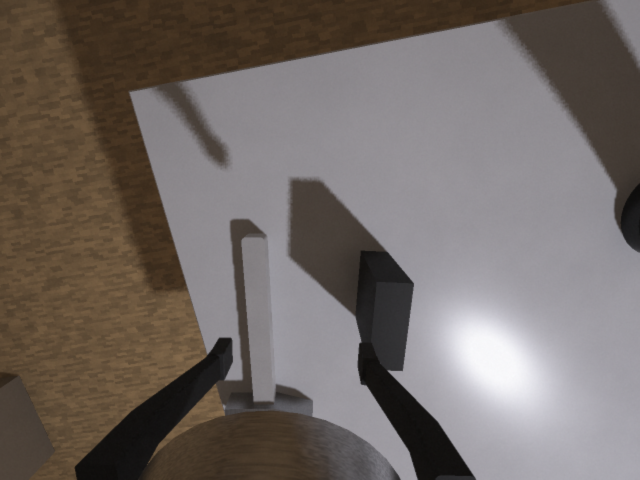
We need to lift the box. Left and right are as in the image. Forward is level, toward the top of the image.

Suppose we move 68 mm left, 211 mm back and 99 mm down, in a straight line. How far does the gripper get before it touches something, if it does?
All the way

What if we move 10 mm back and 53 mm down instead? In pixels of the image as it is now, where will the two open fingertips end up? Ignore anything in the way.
(253, 321) and (348, 324)

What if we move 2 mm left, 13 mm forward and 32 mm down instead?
(242, 304) and (349, 308)

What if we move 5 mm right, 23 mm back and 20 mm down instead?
(252, 362) and (361, 366)

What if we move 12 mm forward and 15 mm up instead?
(222, 346) and (362, 351)
